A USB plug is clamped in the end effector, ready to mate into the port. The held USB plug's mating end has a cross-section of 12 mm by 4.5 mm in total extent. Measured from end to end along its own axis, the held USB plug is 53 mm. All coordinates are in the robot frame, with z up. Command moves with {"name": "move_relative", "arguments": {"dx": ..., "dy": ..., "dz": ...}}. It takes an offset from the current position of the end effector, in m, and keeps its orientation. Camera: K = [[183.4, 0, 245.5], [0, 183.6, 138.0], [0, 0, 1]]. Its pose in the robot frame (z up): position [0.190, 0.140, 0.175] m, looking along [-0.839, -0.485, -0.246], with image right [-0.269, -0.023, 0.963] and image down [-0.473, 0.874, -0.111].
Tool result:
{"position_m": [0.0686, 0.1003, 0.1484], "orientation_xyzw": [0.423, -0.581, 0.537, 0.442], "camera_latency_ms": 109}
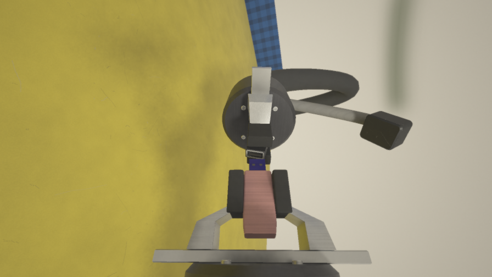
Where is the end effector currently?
[0.0686, 0.1003, 0.1484]
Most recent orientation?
[0.423, -0.581, 0.537, 0.442]
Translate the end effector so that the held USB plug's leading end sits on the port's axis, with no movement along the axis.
{"name": "move_relative", "arguments": {"dx": 0.0004, "dy": -0.0006, "dz": -0.0029}}
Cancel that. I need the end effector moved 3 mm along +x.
{"name": "move_relative", "arguments": {"dx": 0.0030, "dy": 0.0000, "dz": 0.0000}}
